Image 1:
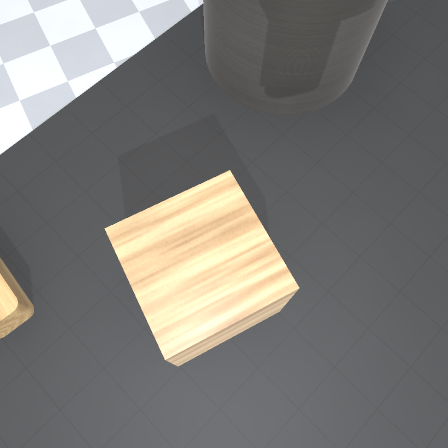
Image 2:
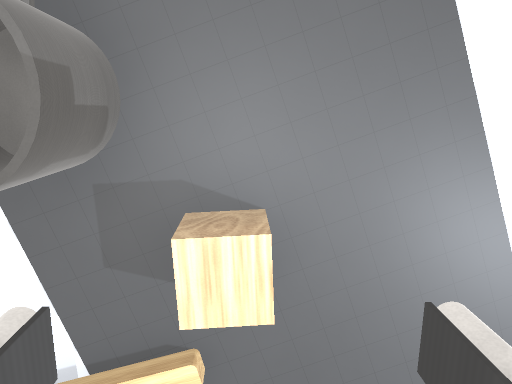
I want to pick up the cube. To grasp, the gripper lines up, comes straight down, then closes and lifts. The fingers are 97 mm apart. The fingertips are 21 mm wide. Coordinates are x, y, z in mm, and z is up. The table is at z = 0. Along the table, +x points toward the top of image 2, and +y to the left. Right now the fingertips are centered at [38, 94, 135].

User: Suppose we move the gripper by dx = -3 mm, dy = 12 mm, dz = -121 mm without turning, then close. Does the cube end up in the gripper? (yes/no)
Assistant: yes

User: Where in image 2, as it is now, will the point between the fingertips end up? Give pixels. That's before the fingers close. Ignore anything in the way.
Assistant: [220, 222]

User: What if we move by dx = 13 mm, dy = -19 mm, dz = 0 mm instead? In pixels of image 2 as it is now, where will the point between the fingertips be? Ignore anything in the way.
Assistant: [313, 292]
